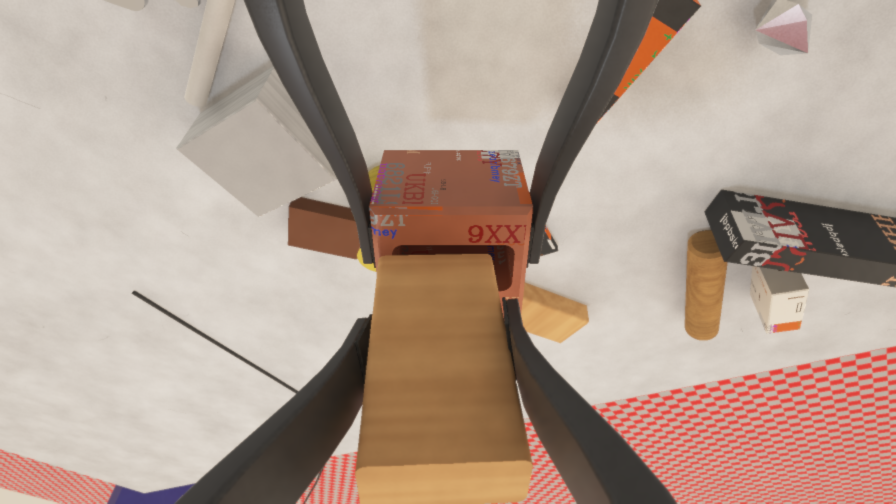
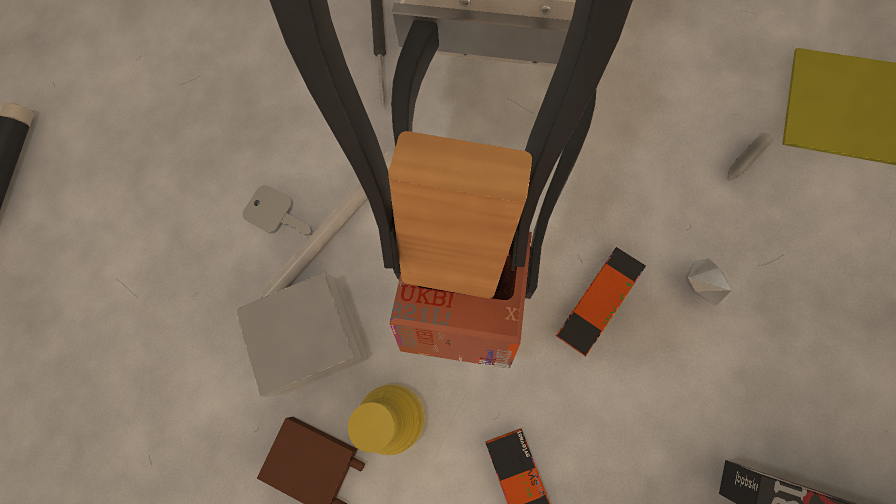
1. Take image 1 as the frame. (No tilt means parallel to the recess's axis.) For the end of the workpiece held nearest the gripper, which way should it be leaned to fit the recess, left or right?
left
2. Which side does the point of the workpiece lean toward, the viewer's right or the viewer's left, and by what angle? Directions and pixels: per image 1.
The viewer's left, 3.0°
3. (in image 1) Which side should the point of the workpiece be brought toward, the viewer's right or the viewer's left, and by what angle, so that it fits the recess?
The viewer's right, 3.0°
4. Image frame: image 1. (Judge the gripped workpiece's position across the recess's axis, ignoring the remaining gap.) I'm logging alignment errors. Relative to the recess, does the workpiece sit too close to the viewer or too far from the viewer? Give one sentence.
It sits too far from the viewer.
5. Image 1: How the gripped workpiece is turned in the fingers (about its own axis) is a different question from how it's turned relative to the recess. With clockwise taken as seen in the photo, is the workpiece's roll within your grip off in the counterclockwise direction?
No
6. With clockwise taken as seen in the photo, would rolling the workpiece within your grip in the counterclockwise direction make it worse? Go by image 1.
No
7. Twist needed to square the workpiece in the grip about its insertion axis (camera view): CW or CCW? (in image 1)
CCW
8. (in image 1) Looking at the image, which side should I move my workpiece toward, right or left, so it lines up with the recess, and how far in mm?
Right, 5 mm
